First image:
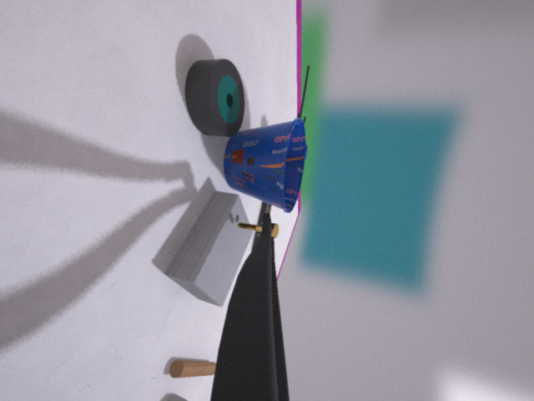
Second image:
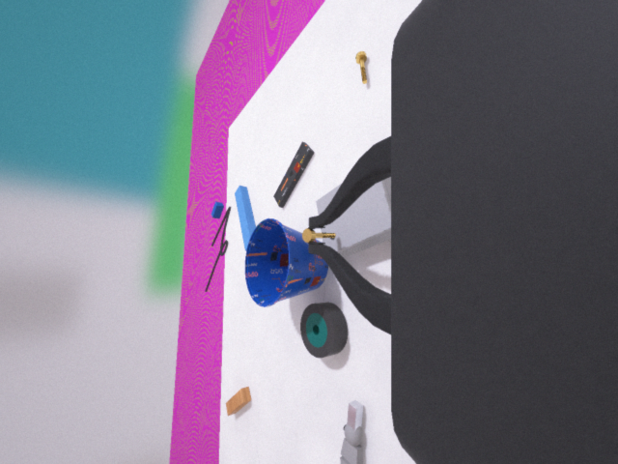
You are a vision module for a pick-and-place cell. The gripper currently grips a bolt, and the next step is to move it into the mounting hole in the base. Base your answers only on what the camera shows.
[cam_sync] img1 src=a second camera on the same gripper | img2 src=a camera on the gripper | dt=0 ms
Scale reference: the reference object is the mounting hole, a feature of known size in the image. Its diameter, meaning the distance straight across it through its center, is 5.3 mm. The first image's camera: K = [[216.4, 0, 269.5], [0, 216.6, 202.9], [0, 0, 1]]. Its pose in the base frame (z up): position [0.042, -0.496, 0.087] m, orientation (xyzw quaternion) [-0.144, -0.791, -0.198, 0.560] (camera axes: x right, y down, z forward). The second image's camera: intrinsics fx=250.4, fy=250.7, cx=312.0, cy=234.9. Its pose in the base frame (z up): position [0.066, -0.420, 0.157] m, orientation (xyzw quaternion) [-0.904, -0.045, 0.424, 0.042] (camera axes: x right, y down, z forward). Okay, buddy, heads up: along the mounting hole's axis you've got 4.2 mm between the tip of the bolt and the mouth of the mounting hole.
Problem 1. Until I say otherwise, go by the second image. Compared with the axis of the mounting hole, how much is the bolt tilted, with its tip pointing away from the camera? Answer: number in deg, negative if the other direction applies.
5
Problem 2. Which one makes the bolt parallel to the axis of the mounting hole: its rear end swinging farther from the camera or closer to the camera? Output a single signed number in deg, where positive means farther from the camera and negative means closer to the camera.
5
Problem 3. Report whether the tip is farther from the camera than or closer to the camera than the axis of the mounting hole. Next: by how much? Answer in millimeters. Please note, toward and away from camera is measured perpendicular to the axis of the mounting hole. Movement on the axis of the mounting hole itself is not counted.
5.9 mm closer
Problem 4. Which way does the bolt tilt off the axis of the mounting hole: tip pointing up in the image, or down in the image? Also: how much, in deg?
6 degrees up
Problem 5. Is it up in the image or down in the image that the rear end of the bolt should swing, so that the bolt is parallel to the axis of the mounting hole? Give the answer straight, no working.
Up
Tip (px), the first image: (239,225)
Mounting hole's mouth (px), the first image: (237,218)
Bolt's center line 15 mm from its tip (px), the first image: (258,228)
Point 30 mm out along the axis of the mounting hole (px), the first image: (277,225)
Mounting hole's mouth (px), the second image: (332,237)
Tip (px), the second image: (334,235)
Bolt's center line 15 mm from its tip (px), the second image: (320,235)
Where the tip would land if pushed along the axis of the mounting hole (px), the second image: (337,236)
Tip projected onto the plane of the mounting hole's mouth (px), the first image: (233,223)
